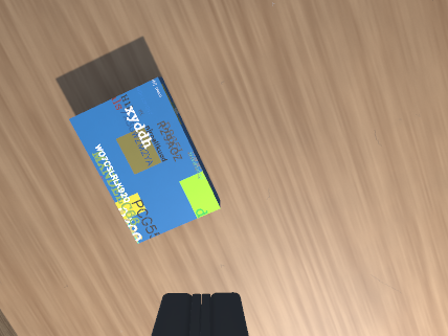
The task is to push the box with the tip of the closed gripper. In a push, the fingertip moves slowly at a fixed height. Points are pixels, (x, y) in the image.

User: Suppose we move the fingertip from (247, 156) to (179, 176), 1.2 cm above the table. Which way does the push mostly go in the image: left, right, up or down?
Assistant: left

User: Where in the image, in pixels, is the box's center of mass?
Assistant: (149, 162)

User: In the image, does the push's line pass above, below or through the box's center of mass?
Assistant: Below it

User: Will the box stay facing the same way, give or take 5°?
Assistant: No.
